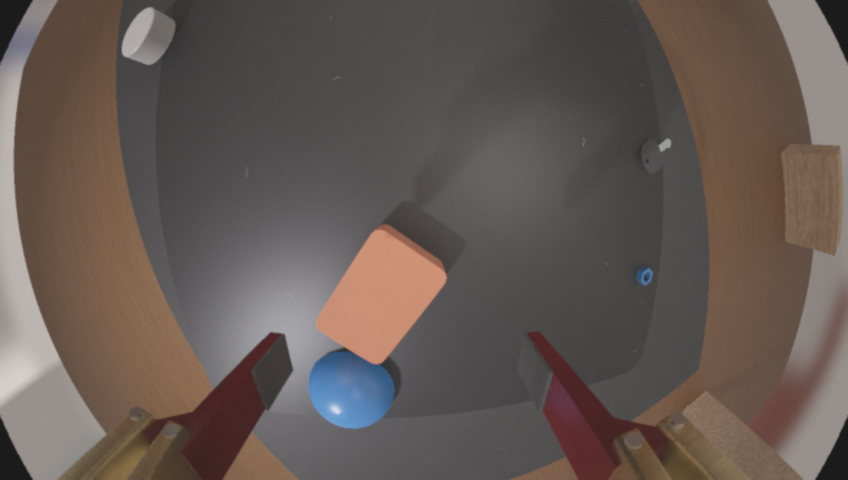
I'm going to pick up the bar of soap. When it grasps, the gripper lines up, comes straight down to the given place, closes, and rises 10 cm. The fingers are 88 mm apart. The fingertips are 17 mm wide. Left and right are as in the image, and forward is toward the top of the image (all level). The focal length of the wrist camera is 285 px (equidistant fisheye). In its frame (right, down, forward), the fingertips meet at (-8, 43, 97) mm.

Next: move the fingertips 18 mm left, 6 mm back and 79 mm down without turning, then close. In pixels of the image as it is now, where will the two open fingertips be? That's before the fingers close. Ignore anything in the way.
(314, 293) and (450, 293)

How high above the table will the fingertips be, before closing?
8 mm

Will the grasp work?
Yes

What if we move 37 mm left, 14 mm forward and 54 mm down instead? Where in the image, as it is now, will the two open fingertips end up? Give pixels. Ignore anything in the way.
(266, 274) and (420, 275)

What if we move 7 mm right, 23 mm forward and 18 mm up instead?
(273, 320) and (568, 315)

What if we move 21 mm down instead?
(307, 327) and (504, 326)

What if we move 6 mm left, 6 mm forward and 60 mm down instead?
(319, 285) and (475, 284)
